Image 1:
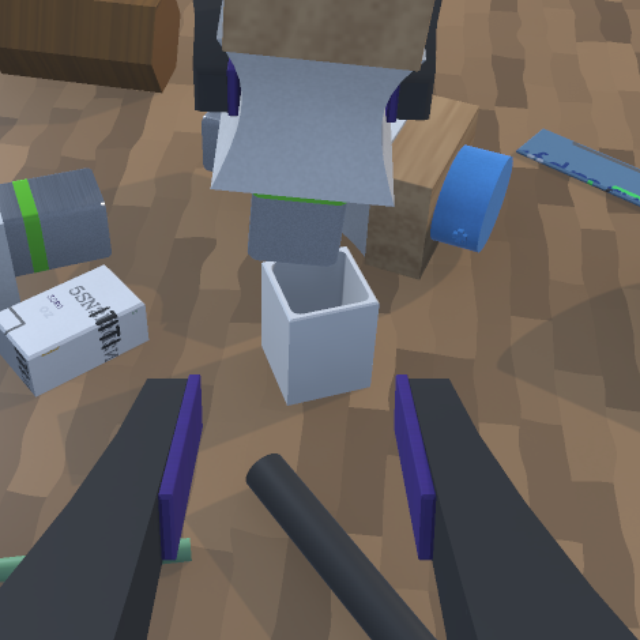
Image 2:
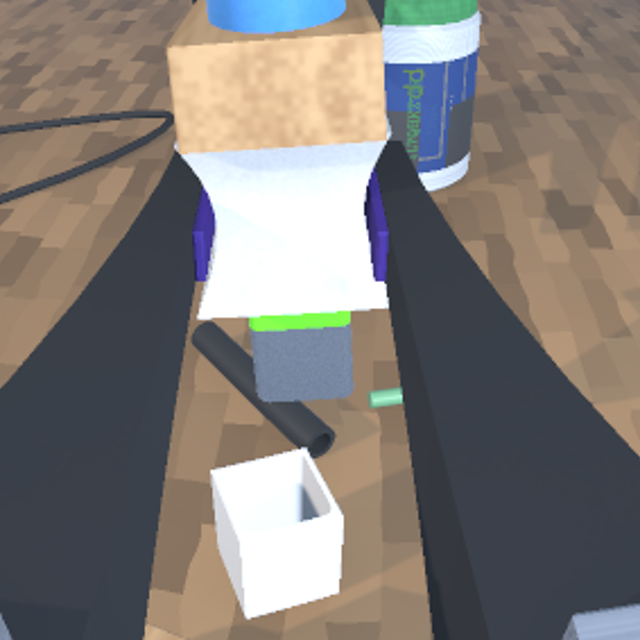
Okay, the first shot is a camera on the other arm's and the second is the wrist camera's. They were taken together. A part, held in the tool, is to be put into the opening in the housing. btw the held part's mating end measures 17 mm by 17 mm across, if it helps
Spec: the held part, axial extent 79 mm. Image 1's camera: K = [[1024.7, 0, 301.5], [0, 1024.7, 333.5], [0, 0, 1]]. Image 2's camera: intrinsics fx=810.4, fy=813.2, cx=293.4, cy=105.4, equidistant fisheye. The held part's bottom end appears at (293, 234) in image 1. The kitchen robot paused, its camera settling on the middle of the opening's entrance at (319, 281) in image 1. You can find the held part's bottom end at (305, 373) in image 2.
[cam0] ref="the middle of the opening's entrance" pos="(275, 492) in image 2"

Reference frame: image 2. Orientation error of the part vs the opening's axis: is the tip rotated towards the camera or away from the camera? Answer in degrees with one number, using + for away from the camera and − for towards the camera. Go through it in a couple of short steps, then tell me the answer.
If it were straight, the part would be seen about 50° from end-on
It's seen about 54° from end-on
Its back end leans 54 - 50 = 4° away from the camera, so its tip points towards the camera
Answer: -4
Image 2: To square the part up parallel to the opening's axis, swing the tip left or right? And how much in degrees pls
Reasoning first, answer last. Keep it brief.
Tip at (305, 373)
50 mm back along its center line: (285, 114)
If it were straight, that would be at (307, 121)
The difference has a component of 22.4 px left
At about 6.4 px/mm, that's 22.4 / 6.4 = 3.5 mm
Its back end leans asin(3.5 / 50) = 4° that way, so its tip points right
Answer: left, 4 degrees
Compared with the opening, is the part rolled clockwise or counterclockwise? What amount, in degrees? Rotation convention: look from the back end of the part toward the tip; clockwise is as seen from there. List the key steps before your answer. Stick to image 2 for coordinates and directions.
Across its tip, its midline runs from (261, 376) to (349, 370)
Matched to the opening, that would run from (263, 384) to (345, 362)
So it's rolled about 20° clockwise
Answer: clockwise, 20 degrees
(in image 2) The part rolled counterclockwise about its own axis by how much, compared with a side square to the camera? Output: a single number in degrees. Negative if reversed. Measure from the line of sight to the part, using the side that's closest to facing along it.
-2
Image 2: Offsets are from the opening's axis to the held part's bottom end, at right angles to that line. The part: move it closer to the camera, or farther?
Closer
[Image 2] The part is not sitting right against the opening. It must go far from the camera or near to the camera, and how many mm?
Near to the camera, by 10.7 mm.
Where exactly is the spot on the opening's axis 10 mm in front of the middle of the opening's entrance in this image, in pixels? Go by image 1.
(321, 245)
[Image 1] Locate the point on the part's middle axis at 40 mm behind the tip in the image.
(315, 54)
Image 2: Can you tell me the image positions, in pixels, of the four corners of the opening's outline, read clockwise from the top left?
(218, 472), (302, 451), (335, 512), (245, 536)
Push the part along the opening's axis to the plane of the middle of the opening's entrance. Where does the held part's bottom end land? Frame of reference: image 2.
(304, 452)
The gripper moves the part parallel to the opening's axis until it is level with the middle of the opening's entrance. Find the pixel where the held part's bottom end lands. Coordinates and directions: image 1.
(291, 314)
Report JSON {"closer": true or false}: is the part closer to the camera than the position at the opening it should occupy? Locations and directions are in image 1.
{"closer": true}
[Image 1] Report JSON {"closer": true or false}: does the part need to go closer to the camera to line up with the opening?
{"closer": false}
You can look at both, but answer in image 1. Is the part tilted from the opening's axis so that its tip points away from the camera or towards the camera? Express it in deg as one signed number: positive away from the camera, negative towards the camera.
4
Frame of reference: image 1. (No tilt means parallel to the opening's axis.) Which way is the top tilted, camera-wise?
Toward the camera.
